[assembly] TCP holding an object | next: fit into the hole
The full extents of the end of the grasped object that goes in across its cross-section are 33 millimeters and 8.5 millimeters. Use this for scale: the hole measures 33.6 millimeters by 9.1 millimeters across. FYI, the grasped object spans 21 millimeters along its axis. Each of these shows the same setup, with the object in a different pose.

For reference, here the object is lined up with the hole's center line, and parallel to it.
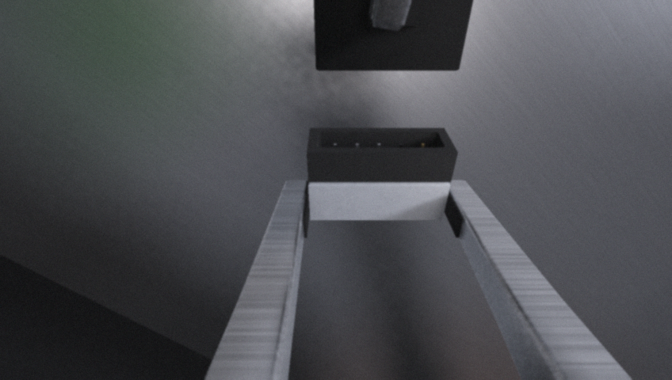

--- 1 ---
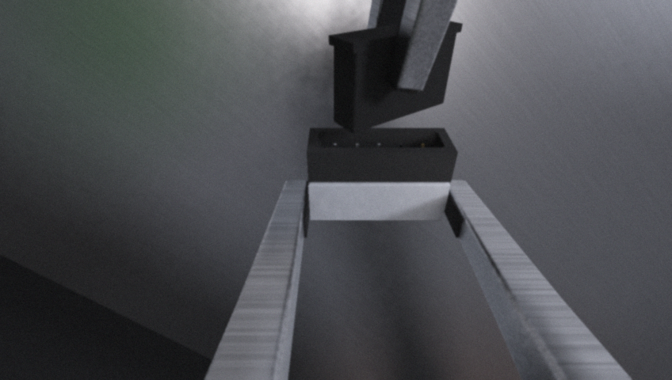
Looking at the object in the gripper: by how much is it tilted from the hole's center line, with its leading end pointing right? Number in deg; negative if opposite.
0
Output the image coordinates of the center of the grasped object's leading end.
x=391, y=112
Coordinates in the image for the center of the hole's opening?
x=379, y=139
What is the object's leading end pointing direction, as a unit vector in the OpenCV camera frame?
[0.00, 0.81, 0.59]

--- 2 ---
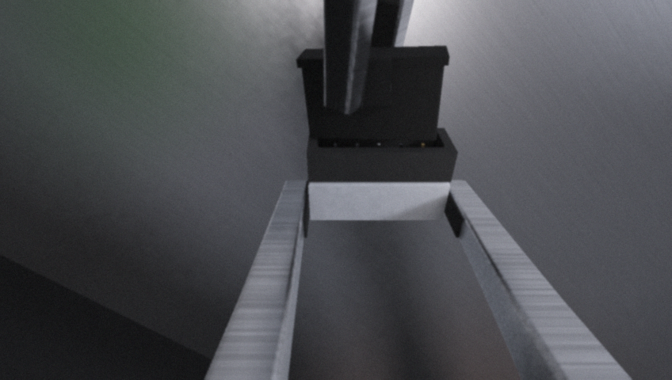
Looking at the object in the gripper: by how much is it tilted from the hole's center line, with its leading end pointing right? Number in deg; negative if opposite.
4
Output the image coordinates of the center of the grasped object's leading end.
x=372, y=132
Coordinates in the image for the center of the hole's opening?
x=379, y=139
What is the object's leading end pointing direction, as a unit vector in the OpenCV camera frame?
[0.07, 0.80, 0.59]

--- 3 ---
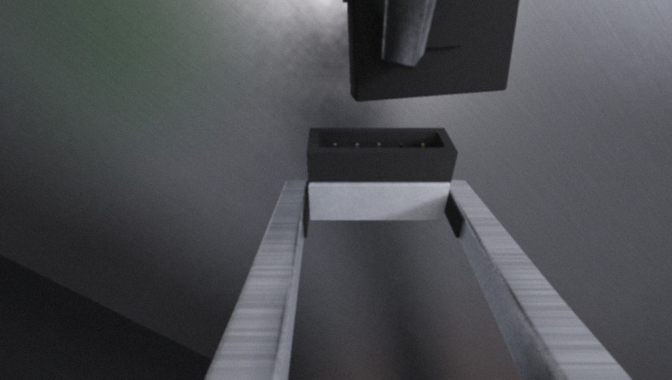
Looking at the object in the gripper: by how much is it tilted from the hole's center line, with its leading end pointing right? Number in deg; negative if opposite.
5
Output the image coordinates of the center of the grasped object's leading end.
x=426, y=92
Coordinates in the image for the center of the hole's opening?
x=379, y=139
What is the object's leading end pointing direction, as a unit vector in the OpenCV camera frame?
[0.06, 0.90, 0.43]

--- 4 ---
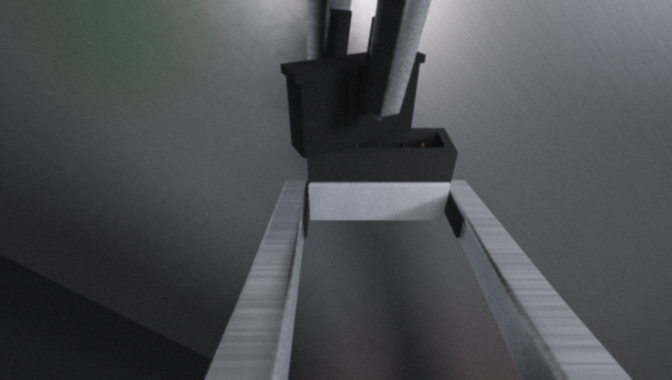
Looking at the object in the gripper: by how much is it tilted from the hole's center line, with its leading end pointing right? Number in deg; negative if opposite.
0
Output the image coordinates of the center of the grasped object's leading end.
x=353, y=138
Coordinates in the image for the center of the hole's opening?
x=379, y=139
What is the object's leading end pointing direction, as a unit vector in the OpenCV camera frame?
[0.00, 0.81, 0.59]
